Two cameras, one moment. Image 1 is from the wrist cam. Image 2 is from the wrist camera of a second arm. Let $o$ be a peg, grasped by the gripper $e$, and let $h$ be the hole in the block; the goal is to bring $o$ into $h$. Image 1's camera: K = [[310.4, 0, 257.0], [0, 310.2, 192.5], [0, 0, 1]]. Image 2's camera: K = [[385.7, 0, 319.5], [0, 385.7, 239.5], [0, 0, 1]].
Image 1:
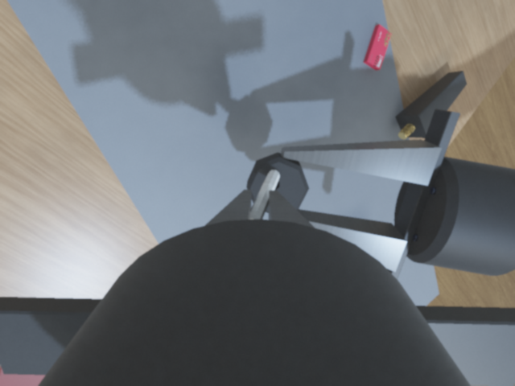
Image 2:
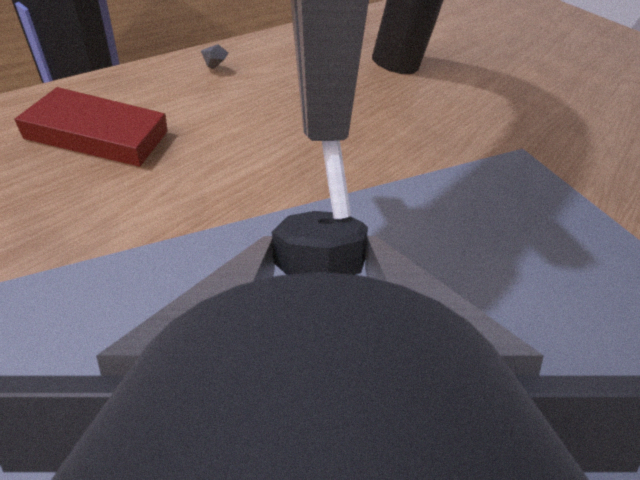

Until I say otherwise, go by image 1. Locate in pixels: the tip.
(274, 175)
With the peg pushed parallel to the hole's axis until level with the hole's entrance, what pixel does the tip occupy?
(273, 174)
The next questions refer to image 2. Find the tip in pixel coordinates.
(342, 216)
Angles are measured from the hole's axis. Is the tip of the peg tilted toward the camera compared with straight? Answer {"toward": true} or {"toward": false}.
{"toward": true}
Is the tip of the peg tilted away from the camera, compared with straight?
No
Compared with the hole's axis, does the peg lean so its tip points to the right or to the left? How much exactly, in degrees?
Right, 10 degrees
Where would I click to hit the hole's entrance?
(326, 221)
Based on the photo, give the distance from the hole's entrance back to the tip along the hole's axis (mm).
1.6 mm
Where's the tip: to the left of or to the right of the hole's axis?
Right
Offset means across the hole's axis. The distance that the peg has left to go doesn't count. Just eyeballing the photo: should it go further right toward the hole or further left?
It should go further left.
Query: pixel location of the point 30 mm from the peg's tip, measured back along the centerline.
(331, 146)
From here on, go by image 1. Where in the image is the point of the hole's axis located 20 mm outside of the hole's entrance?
(275, 195)
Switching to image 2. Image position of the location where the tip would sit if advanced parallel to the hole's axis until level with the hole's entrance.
(342, 220)
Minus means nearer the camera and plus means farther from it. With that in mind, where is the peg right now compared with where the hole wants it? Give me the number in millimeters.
+1.5 mm
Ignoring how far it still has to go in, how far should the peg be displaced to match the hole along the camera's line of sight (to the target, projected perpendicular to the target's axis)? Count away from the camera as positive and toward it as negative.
-1.5 mm
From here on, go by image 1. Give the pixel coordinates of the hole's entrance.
(273, 184)
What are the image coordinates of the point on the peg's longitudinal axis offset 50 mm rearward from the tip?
(255, 215)
